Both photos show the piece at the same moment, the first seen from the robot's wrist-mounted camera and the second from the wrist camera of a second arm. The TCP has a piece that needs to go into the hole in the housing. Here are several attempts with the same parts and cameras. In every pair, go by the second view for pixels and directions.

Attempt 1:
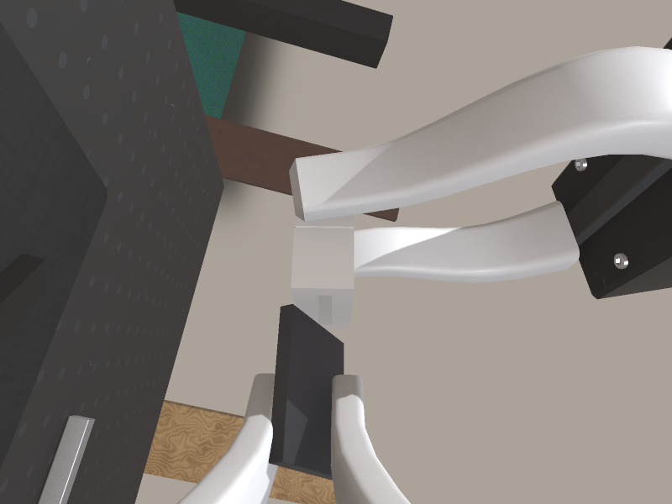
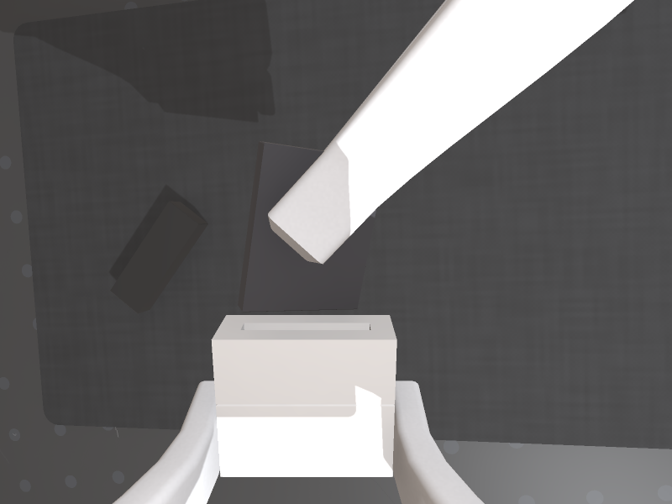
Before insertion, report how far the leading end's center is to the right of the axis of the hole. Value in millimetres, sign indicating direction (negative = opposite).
-1.3

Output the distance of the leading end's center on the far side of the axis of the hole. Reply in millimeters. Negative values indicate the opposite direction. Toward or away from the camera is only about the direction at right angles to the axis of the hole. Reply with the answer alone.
2.6

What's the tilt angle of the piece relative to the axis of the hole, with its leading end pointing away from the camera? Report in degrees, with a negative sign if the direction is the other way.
1

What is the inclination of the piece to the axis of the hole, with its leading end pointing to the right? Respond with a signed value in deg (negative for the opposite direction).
-10

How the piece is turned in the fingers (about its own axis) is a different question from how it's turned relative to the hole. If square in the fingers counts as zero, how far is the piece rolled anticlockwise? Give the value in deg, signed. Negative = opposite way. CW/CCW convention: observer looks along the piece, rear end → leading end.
27

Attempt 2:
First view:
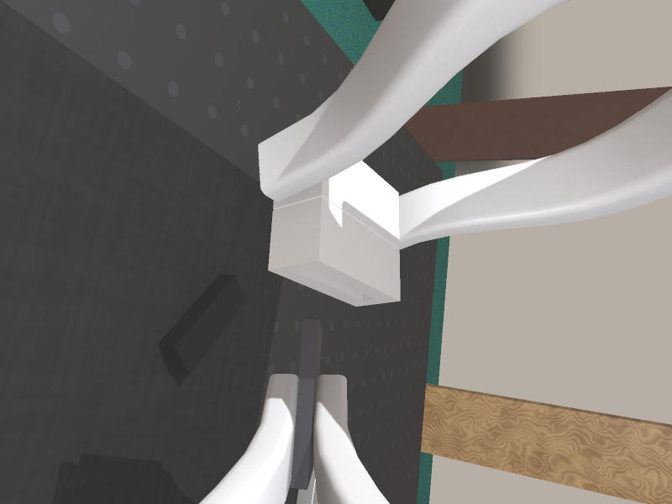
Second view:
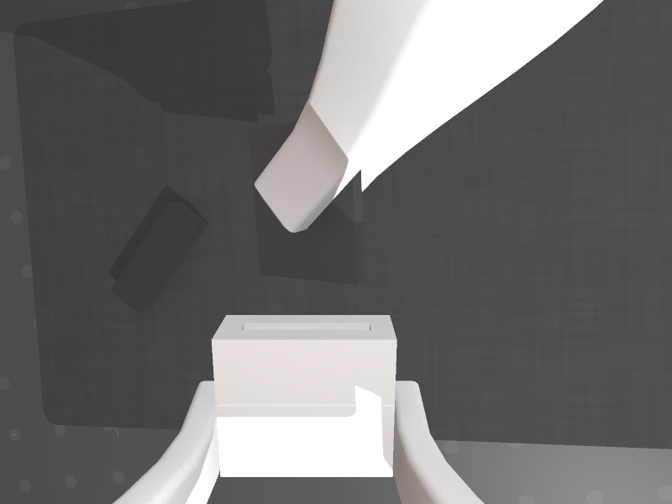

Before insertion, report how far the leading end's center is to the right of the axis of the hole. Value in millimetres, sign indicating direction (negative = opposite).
1.0

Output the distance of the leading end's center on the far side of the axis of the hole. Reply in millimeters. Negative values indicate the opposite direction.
7.5

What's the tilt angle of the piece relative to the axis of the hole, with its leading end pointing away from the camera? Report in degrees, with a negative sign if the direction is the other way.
-4

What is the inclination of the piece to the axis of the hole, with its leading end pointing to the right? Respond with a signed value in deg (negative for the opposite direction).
3

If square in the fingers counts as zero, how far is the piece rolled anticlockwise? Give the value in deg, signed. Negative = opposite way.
0
